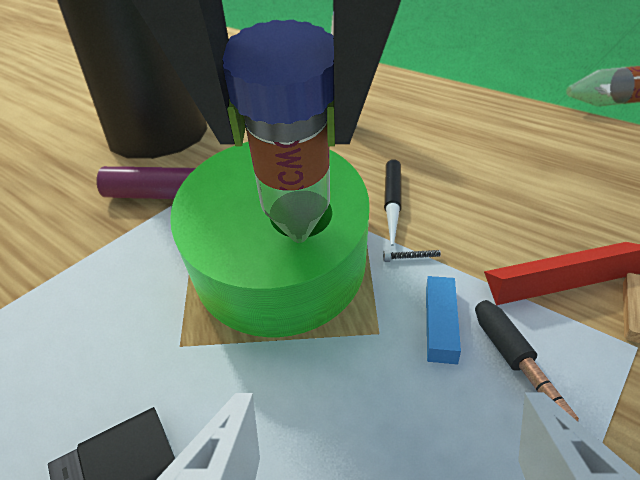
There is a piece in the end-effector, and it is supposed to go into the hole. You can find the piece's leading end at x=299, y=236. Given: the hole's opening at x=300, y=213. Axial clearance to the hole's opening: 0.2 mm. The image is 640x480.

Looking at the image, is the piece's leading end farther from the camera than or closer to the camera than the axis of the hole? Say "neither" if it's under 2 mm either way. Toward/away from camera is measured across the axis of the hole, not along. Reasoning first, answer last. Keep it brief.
Tip at x=299, y=236, hole at x=300, y=213
Gap along the axis ≈ 0.2 mm
Pushed straight in, it lands at x=299, y=236
Its miss has a component of 23.1 px closer to the camera
Scale that way ≈ 1.8 px/mm
Offset = 23.1 / 1.8 = 12.8 mm
Answer: closer
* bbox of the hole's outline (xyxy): [269, 190, 332, 238]
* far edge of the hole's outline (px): x=298, y=190
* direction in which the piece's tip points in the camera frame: [0.03, 0.61, 0.79]
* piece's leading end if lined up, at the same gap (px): x=300, y=213
